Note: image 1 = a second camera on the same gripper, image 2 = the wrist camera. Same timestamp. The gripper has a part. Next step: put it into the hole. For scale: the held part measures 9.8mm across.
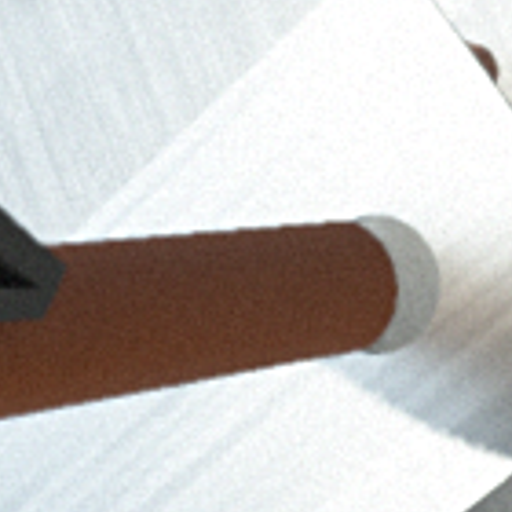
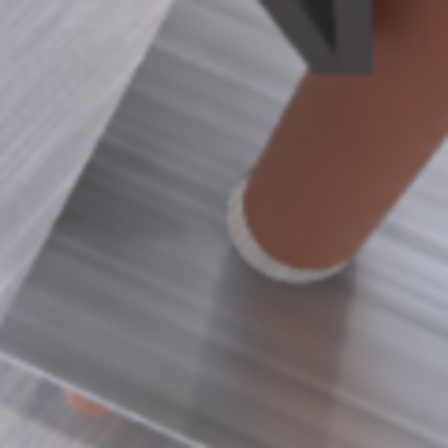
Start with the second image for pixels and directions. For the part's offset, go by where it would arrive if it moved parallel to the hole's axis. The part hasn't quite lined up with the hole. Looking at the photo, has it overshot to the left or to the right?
It has overshot to the right.

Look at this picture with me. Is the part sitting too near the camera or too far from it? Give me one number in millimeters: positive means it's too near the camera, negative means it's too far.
+1 mm

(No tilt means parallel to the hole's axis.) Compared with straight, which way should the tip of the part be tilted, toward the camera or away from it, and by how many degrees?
Toward the camera, 4°

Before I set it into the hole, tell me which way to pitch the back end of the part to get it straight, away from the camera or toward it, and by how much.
Away from the camera by 4°

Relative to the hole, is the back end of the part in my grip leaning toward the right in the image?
Yes

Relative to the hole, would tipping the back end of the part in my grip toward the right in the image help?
No

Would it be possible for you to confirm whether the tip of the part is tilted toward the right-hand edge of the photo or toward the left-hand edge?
It is tilted toward the left-hand edge.
